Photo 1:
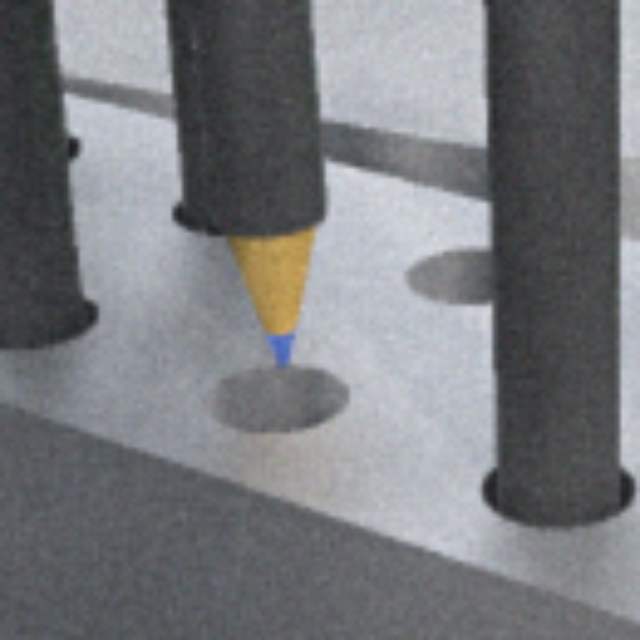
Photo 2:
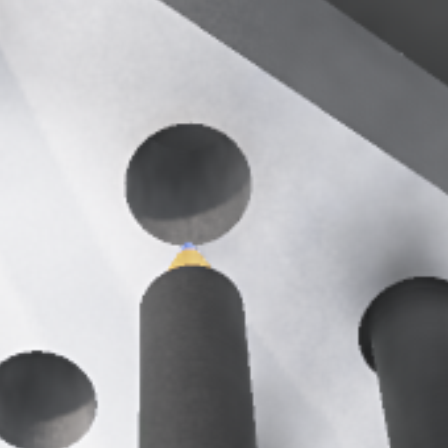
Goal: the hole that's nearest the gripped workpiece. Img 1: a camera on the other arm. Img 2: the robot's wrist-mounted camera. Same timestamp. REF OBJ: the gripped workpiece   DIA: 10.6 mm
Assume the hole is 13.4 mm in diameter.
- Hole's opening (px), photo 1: (277, 398)
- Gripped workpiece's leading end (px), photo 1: (283, 363)
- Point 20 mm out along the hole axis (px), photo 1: (261, 195)
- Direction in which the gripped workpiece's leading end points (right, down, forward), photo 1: [0.03, 0.87, 0.50]
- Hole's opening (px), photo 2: (188, 186)
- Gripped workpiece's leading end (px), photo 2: (188, 246)
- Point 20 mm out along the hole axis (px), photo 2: (189, 273)
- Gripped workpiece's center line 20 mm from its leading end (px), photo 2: (192, 337)
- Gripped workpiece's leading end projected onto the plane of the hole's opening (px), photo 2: (188, 246)
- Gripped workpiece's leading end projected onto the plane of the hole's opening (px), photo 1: (283, 365)
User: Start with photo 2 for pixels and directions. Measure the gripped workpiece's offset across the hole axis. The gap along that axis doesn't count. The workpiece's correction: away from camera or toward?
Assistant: Toward the camera.
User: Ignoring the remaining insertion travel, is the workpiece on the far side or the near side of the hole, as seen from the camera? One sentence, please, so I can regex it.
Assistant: It is on the far side.
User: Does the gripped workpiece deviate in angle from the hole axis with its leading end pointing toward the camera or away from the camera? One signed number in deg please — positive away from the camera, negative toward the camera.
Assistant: 0
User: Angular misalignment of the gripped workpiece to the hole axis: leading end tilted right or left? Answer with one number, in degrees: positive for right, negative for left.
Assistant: -1
